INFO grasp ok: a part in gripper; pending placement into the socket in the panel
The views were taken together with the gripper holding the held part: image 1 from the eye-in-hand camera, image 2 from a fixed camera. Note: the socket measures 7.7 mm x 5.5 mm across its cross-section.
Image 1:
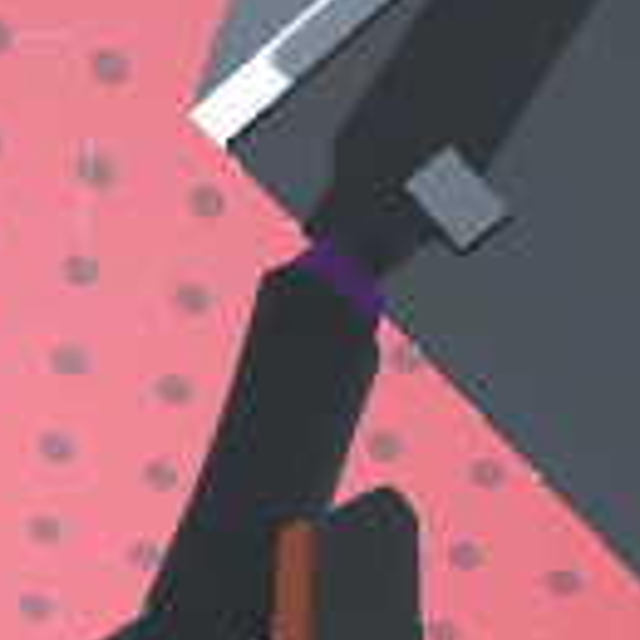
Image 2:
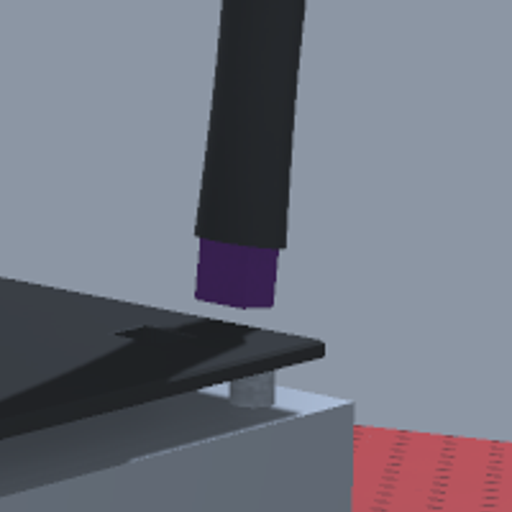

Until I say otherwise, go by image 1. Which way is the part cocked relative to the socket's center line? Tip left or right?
Right

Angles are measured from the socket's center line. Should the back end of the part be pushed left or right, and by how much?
Right, 5.3°

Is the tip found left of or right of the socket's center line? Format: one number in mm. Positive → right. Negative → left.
-9.0

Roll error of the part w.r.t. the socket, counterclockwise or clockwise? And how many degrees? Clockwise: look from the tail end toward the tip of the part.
Clockwise, 1.2°

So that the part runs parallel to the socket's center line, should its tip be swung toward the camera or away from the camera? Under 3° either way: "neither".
Away

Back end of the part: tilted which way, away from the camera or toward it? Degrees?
Away from the camera, 5.8°

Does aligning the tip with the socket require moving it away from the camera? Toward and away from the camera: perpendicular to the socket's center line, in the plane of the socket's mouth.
No

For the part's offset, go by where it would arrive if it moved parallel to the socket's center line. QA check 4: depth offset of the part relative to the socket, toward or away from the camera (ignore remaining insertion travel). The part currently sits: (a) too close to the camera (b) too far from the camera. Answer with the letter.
b

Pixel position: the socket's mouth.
(455, 203)

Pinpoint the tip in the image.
(334, 281)

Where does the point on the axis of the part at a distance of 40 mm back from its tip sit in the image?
(237, 582)

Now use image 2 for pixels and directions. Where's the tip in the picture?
(233, 304)

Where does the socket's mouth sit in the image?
(152, 334)

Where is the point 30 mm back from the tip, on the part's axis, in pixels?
(260, 28)

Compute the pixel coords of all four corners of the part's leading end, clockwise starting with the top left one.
(194, 299), (224, 299), (273, 308), (243, 309)

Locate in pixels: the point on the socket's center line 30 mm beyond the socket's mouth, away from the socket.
(152, 56)

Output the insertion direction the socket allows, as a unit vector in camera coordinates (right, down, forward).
[-0.01, 0.95, 0.32]

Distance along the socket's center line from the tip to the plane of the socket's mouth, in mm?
1.9 mm

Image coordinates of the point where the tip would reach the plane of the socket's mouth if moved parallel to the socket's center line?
(233, 321)

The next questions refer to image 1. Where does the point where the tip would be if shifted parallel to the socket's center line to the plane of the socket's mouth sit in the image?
(335, 270)
